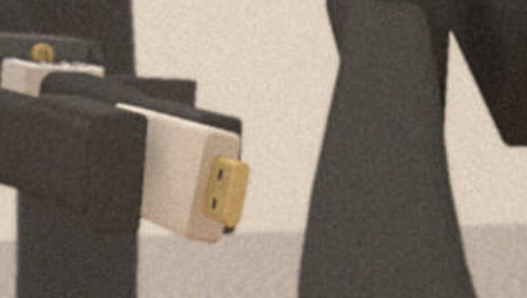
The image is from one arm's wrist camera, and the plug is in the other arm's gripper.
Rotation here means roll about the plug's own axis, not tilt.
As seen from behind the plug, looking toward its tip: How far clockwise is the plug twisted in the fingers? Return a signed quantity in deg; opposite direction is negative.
-9

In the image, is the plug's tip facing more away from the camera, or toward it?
Toward

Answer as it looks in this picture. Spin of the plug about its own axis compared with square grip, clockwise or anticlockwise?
Clockwise
